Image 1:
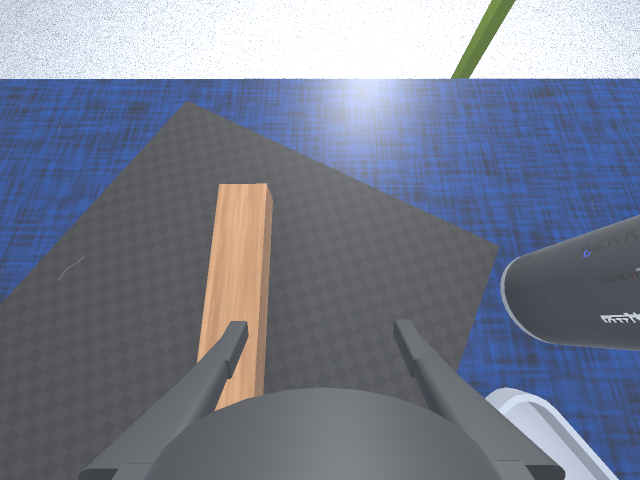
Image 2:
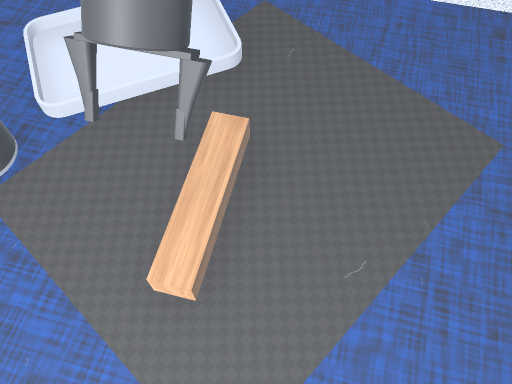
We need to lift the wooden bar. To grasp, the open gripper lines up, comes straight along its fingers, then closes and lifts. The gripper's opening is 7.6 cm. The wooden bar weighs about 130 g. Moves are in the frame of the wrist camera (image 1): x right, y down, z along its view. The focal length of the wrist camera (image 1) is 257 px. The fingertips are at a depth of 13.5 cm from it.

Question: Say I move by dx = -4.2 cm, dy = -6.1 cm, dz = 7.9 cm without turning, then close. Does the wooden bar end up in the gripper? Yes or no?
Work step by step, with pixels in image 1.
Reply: Open fingertips: (224, 222) and (315, 222)
Their height above the table: 2.0 cm
Way in: a finger hits the wooden bar at (213, 232).
Answer: No

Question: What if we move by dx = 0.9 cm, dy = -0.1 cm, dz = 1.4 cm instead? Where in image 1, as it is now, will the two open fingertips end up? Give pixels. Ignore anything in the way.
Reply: (271, 318) and (402, 317)

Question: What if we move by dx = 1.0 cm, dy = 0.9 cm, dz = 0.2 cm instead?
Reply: (268, 343) and (411, 342)

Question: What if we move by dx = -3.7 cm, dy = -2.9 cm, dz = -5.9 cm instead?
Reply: (65, 298) and (323, 296)

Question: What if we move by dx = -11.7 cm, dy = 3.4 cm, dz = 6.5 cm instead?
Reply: (121, 343) and (218, 343)

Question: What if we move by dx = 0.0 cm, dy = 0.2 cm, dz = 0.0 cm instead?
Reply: (248, 333) and (393, 332)

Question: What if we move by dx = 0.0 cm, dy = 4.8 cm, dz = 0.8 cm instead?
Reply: (252, 409) and (388, 408)

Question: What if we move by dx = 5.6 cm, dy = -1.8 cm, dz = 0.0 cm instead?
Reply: (355, 294) and (500, 293)

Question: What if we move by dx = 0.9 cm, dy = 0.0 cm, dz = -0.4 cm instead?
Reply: (264, 331) and (414, 330)
